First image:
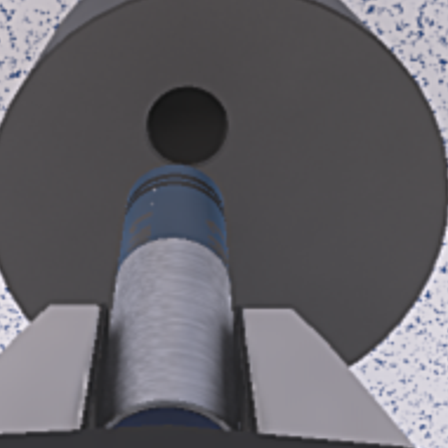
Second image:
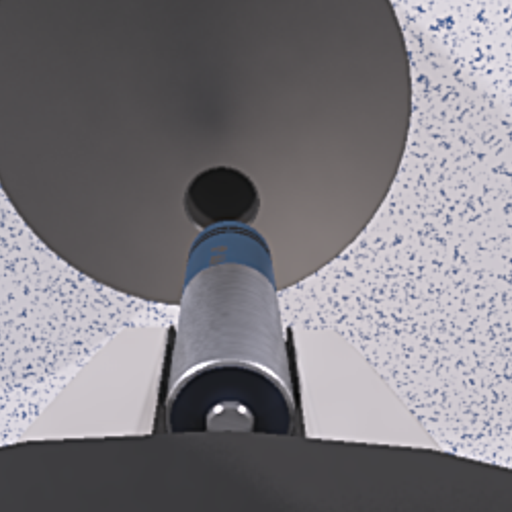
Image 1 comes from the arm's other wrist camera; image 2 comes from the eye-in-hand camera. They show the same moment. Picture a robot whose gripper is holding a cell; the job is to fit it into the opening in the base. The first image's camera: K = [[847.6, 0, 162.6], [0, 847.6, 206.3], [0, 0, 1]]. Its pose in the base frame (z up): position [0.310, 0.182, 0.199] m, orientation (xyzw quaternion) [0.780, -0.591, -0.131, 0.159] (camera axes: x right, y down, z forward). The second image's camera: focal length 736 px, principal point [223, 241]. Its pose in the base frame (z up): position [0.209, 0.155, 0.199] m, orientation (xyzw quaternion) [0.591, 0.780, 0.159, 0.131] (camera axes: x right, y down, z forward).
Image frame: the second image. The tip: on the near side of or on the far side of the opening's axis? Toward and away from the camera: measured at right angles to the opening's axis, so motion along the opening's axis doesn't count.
Near side
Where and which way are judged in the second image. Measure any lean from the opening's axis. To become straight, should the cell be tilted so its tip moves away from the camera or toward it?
It should be tilted so its tip moves toward the camera.
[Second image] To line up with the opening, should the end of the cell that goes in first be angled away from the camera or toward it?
toward
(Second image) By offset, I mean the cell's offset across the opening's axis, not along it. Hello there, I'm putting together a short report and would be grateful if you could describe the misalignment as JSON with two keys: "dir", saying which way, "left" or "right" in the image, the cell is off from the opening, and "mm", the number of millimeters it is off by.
{"dir": "right", "mm": 2.0}
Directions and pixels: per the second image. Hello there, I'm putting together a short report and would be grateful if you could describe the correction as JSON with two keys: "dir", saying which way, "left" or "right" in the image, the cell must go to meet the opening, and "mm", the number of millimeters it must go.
{"dir": "left", "mm": 2.0}
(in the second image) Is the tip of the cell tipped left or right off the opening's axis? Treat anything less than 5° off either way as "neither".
neither
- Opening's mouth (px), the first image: [187, 127]
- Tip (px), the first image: [175, 207]
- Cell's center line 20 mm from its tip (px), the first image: [173, 283]
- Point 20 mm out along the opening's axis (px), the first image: [188, 167]
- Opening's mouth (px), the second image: [221, 202]
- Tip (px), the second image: [229, 260]
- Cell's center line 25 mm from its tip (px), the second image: [229, 321]
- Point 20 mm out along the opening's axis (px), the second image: [219, 240]
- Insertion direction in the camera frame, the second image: [0.02, -0.40, 0.91]
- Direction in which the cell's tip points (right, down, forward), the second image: [0.01, -0.32, 0.95]
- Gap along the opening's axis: 32.2 mm
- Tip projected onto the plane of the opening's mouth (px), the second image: [231, 195]
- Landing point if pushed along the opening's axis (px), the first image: [176, 135]
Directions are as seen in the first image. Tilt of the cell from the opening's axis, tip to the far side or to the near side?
Near side
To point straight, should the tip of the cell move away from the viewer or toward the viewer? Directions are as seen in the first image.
away
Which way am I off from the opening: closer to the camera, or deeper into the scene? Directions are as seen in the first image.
Deeper into the scene.
